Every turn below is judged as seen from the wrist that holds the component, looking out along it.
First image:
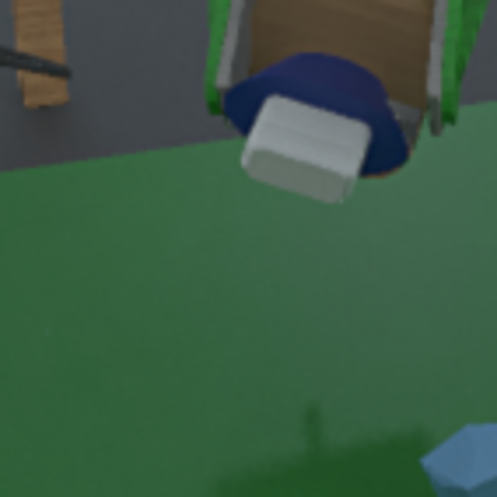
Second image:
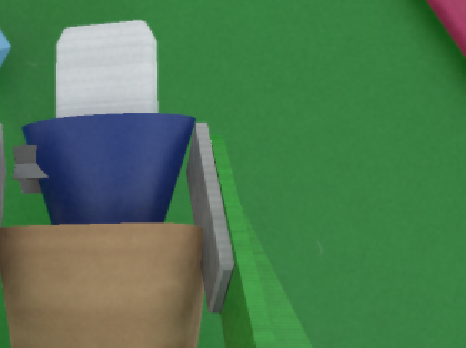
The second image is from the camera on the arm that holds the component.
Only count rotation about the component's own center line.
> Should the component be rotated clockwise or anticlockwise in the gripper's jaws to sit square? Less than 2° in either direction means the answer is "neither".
Clockwise
